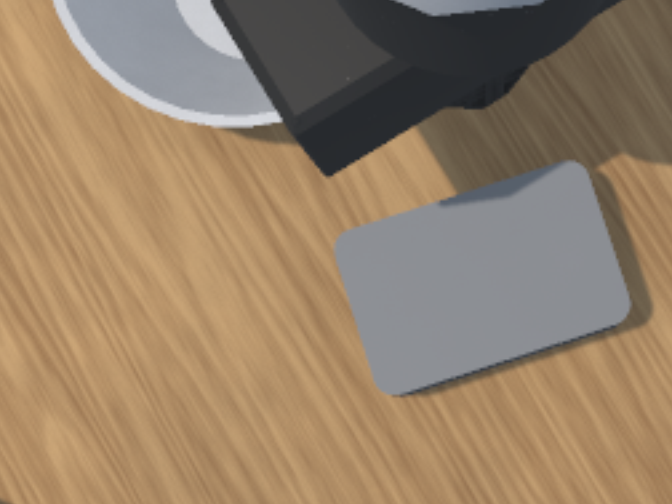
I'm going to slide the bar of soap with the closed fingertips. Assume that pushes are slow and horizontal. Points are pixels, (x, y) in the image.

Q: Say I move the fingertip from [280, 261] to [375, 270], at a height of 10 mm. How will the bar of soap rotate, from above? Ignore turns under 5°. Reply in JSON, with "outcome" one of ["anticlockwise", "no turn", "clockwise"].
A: {"outcome": "no turn"}
